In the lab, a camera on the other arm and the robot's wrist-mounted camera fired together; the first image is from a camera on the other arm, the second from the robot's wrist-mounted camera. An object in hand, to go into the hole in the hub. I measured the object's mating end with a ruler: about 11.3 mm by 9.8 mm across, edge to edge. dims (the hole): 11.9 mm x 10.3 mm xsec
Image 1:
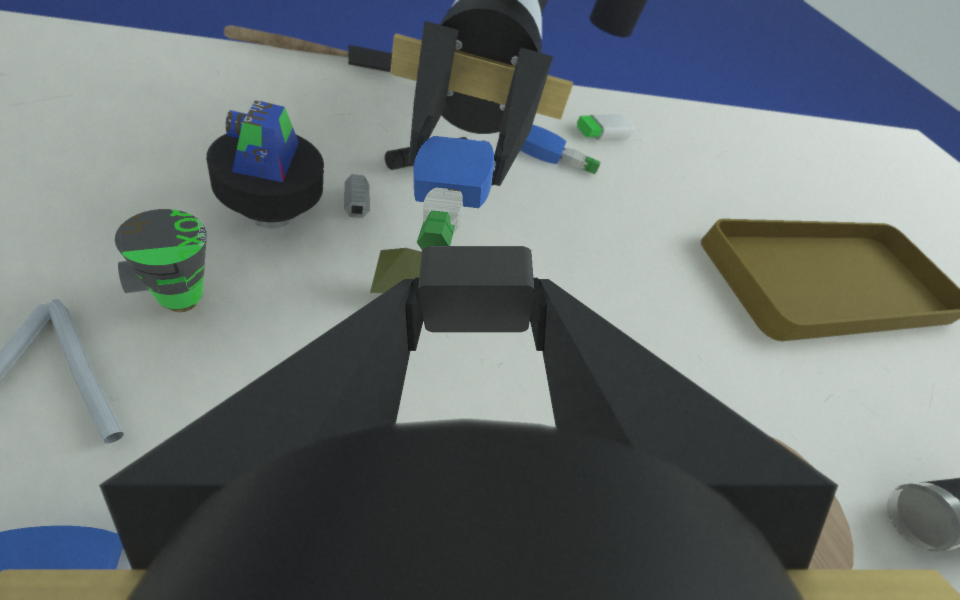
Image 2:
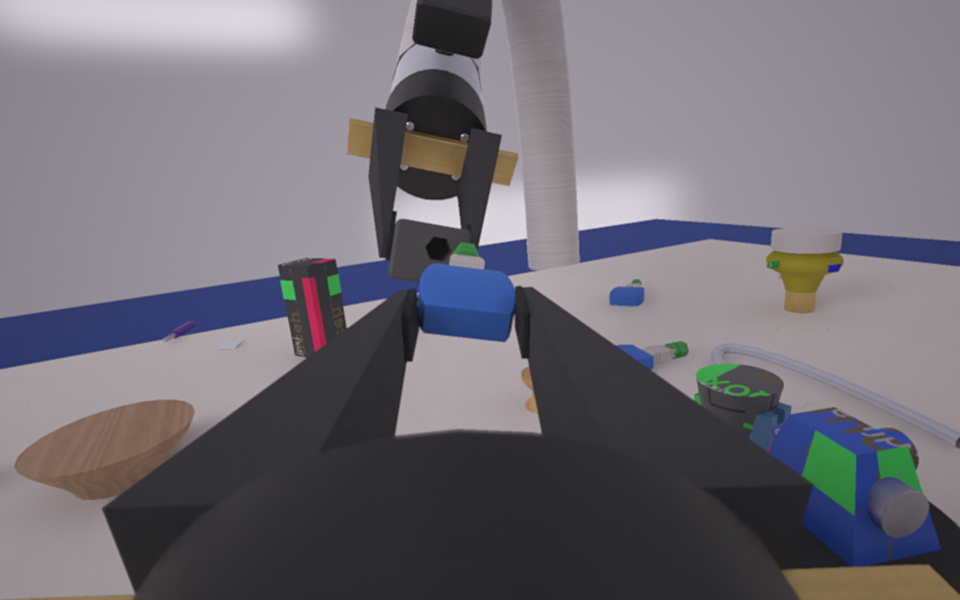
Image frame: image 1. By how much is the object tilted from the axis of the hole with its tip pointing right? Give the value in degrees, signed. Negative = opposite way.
-7
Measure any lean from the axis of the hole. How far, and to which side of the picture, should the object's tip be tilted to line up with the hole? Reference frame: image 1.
7° to the right
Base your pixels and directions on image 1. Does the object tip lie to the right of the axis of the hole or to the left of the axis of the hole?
Left
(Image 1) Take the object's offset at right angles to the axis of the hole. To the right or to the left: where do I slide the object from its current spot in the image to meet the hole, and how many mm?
To the right, 11.4 mm
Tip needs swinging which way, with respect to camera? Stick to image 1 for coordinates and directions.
Away from the camera.
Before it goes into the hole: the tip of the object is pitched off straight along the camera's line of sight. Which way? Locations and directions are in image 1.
Toward the lens
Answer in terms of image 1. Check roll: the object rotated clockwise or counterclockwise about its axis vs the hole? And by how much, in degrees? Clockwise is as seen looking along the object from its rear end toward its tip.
Counterclockwise, 3 degrees
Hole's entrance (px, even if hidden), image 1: (467, 264)
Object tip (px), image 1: (433, 244)
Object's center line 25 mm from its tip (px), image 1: (444, 205)
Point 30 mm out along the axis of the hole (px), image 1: (468, 197)
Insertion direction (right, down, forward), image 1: [0.00, 0.83, -0.56]
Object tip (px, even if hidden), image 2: (466, 253)
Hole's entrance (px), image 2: (438, 249)
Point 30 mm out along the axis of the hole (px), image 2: (445, 252)
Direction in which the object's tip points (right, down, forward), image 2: [-0.03, -0.37, 0.93]
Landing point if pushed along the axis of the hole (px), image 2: (463, 252)
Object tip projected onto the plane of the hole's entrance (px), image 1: (431, 263)
